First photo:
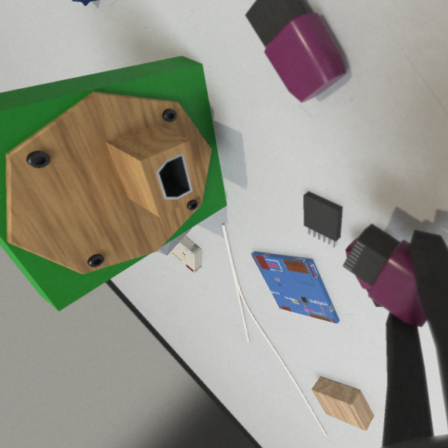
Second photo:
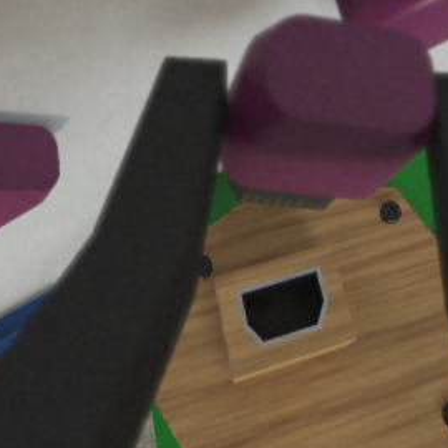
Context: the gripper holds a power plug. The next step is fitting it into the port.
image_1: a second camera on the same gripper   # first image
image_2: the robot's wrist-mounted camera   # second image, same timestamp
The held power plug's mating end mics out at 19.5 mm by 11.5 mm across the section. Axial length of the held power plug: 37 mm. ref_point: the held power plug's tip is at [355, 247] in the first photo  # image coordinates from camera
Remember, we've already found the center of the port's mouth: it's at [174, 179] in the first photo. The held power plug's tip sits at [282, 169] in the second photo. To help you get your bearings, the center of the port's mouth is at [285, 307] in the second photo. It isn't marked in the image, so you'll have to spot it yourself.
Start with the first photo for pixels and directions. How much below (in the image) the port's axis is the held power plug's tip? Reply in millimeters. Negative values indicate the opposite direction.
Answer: -10.9

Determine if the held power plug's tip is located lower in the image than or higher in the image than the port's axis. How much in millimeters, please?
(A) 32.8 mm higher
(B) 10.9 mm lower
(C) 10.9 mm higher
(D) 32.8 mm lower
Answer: C

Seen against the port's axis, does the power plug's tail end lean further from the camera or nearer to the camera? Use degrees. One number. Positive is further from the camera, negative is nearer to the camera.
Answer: 8

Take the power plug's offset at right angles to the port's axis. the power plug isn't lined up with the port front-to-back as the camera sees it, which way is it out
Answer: back, away from the camera

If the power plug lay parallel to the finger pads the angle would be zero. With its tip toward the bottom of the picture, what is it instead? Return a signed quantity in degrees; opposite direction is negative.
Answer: -13

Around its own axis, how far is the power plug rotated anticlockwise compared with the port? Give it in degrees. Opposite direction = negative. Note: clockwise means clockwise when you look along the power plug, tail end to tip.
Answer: -19

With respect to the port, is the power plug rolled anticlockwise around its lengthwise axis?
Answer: no

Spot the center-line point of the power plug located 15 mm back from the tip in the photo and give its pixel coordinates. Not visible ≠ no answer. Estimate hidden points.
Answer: [387, 268]

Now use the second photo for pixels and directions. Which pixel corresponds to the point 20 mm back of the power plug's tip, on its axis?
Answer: [316, 123]

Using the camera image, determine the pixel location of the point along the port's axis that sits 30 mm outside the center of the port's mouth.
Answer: [294, 289]

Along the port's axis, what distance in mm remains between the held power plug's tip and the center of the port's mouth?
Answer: 91.5 mm

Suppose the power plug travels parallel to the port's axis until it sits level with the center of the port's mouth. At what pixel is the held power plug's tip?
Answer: [258, 269]

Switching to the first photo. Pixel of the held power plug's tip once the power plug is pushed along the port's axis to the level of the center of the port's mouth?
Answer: [192, 161]
